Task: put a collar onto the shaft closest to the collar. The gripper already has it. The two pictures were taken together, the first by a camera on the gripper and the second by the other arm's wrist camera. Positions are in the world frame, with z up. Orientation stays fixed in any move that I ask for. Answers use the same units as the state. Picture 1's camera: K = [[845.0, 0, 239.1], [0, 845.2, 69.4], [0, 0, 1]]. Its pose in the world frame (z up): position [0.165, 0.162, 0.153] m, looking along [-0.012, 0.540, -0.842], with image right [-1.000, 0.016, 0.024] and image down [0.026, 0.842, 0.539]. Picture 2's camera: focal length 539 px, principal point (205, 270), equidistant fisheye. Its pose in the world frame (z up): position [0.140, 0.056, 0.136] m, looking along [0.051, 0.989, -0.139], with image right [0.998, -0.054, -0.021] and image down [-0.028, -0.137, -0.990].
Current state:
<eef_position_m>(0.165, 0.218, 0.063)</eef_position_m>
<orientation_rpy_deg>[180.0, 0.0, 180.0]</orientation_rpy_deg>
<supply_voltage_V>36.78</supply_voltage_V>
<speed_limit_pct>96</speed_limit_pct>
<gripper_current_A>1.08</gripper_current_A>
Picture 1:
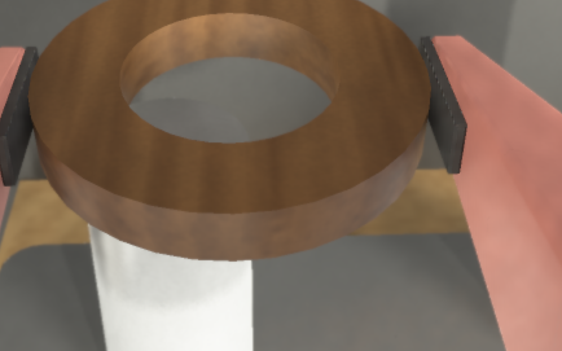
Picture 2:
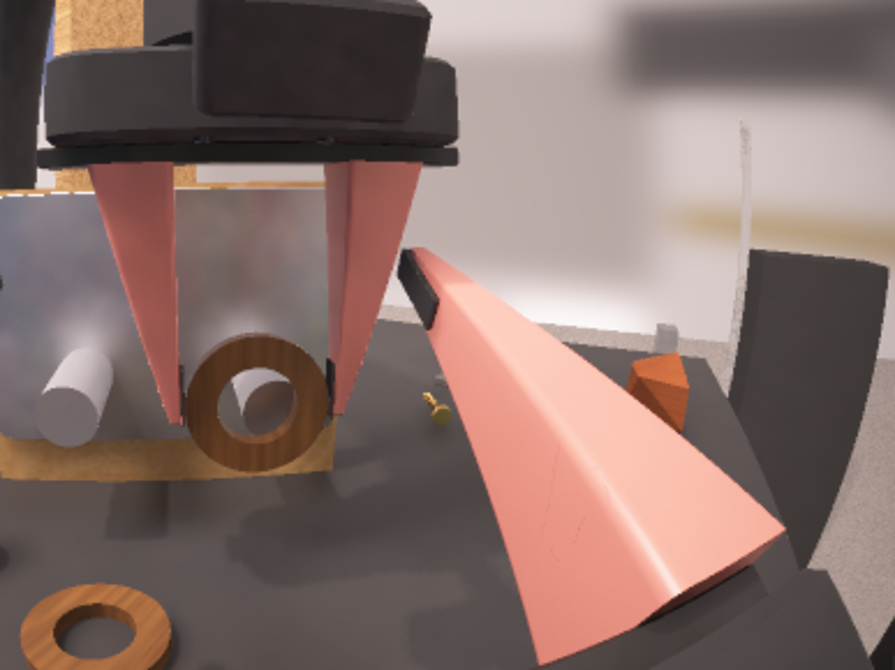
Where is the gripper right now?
(0.165, 0.218, 0.063)
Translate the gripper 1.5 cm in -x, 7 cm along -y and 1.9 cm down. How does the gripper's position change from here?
(-0.015, -0.070, -0.019)
